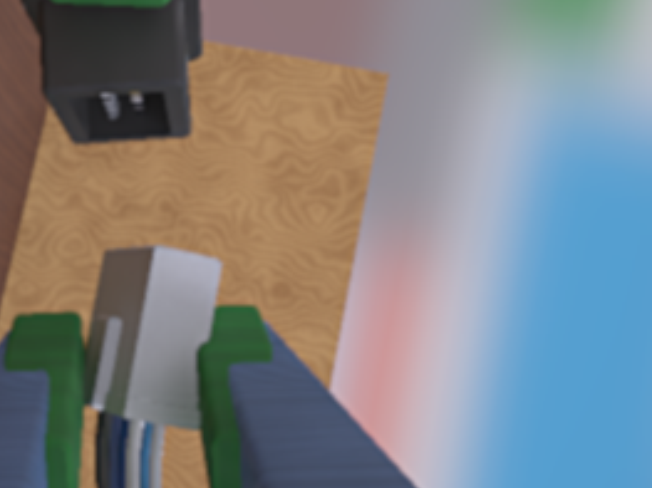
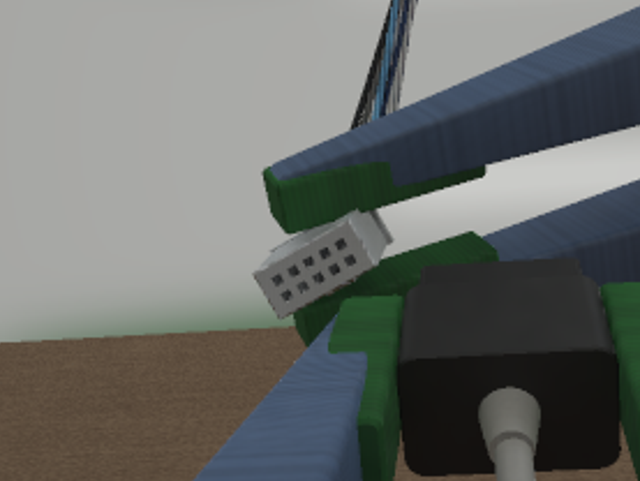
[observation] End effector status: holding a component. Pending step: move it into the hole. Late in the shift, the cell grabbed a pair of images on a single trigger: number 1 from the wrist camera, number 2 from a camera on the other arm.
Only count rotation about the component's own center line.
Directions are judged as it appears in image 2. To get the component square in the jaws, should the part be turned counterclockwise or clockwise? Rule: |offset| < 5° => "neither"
clockwise
